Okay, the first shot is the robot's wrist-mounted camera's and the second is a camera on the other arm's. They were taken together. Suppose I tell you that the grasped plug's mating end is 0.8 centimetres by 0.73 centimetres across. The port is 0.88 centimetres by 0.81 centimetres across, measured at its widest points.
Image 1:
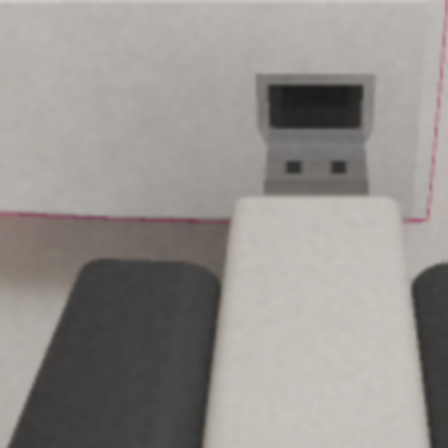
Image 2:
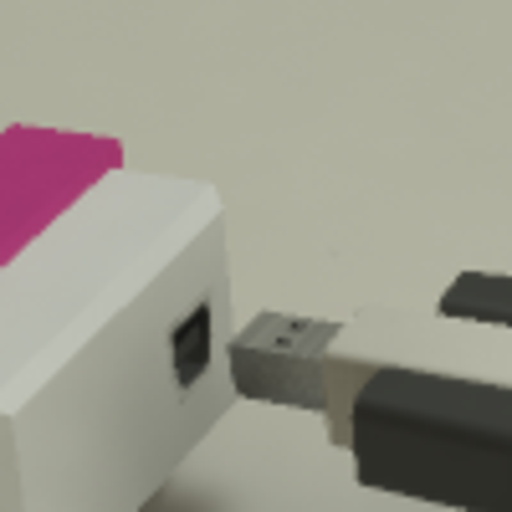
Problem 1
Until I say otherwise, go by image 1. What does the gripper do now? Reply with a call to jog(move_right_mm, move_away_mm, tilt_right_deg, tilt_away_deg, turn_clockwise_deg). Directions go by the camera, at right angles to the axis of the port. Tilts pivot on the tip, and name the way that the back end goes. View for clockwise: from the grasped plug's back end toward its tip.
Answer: jog(0.0, 0.1, 0, 0, 0)
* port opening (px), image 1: [315, 120]
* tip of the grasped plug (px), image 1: [316, 161]
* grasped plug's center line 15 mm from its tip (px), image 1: [316, 283]
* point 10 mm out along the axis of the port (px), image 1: [315, 186]
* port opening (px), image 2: [192, 346]
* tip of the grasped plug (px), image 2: [245, 355]
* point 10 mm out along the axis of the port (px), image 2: [274, 361]
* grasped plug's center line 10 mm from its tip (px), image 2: [328, 370]
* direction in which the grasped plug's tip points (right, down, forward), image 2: [-0.86, -0.14, 0.50]
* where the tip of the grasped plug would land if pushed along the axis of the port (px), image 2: [192, 346]
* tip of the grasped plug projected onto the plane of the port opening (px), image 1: [315, 120]
